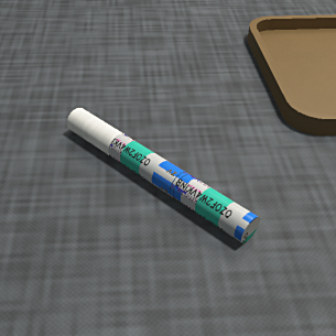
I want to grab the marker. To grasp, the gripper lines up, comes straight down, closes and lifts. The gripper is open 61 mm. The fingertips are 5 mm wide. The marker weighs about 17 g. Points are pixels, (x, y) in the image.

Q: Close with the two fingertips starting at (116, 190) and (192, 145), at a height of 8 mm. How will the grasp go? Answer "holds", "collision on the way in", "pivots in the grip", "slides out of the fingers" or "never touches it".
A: holds
